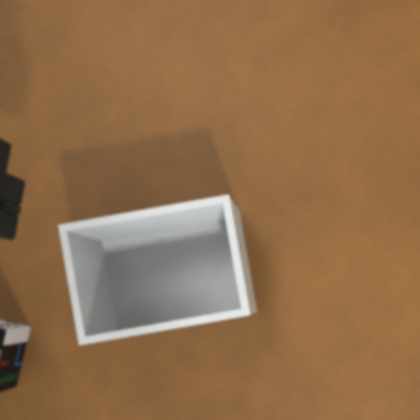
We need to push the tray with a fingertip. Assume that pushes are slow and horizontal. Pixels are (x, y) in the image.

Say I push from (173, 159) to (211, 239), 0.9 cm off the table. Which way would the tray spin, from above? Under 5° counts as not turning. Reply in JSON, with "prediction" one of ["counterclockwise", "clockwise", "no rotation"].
{"prediction": "clockwise"}
